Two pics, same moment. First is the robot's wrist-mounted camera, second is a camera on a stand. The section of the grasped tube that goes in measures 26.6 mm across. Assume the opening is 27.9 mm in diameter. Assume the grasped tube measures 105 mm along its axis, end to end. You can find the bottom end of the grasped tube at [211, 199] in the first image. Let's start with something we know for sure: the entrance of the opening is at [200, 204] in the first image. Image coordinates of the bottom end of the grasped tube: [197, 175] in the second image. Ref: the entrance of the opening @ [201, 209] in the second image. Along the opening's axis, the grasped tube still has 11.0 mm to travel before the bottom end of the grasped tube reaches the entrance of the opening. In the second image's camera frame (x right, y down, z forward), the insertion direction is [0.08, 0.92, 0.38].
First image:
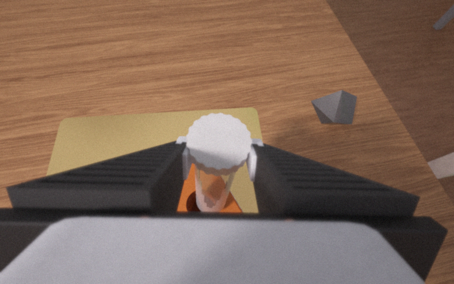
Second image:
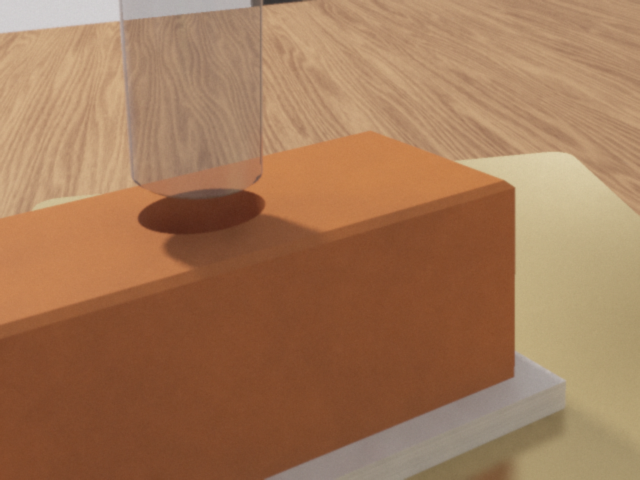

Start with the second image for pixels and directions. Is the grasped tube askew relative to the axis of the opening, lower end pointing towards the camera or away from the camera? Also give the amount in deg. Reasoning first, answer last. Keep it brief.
Lower end at [197, 175]
30 mm back along its center line: [192, 28]
If it were straight, that would be at [177, 26]
The difference has a component of 2.0 px towards the camera
At about 0.82 px/mm, that's 2.0 / 0.82 = 2.4 mm
Its back end leans asin(2.4 / 30) = 5° that way, so its lower end points away from the camera
Final answer: Away, 5 degrees

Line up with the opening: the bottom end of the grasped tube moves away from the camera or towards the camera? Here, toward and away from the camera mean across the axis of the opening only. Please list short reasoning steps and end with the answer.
Lower end at [197, 175], opening at [201, 209]
Gap along the axis ≈ 11.0 mm
Pushed straight in, it lands at [204, 225]
Its miss has a component of 16.3 px towards the camera
Scale that way ≈ 1.63 px/mm
Offset = 16.3 / 1.63 = 10.0 mm
Final answer: Away

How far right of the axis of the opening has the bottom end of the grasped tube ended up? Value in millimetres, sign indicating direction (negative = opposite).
0.0
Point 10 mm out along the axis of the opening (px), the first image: [200, 202]
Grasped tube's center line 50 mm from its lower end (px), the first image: [213, 179]
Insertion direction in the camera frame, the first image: [-0.04, 0.43, 0.90]
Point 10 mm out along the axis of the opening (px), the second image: [196, 166]
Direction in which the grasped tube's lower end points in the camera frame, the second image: [-0.03, 0.90, 0.44]
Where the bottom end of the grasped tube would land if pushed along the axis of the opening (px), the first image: [211, 201]
